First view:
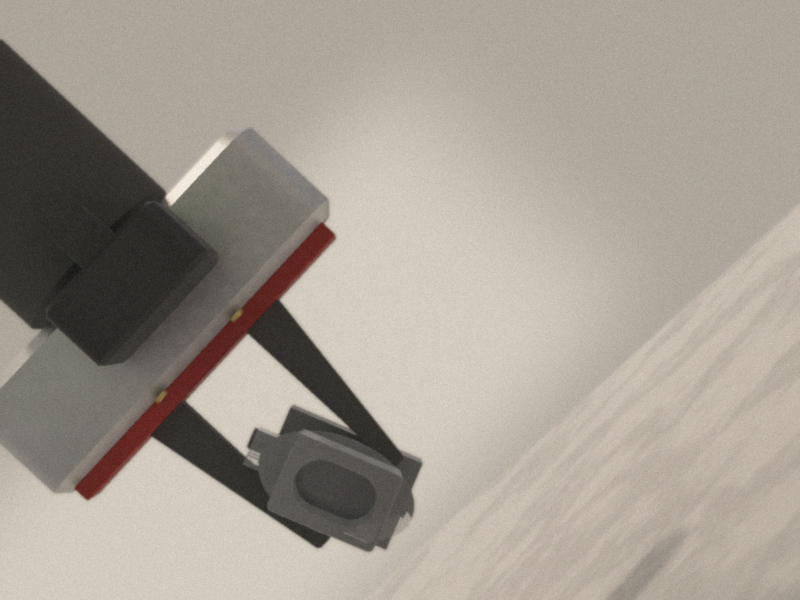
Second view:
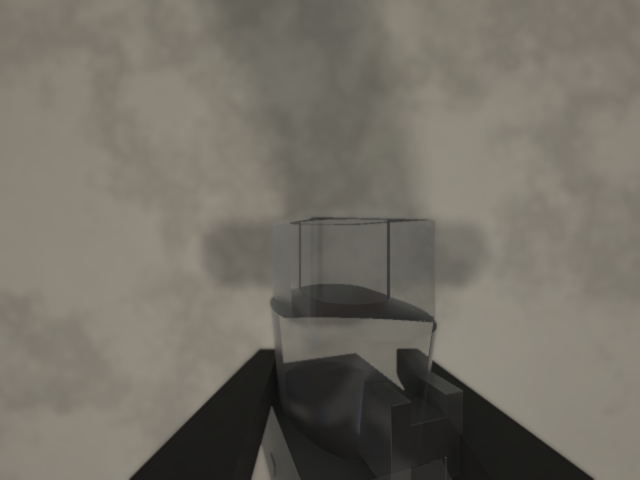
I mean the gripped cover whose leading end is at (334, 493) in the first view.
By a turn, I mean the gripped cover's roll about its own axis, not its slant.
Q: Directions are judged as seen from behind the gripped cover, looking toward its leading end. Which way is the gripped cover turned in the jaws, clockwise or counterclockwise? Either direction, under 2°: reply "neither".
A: Clockwise

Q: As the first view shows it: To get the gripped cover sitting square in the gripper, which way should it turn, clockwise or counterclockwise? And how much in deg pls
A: 19.8° clockwise
